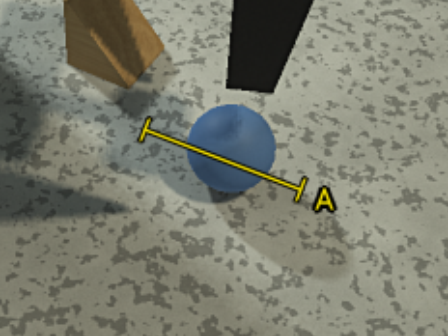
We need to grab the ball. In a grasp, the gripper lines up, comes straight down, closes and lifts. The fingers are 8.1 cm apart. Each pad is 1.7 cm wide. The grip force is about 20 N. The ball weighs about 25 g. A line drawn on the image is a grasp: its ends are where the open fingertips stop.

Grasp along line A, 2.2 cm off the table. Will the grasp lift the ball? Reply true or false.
true
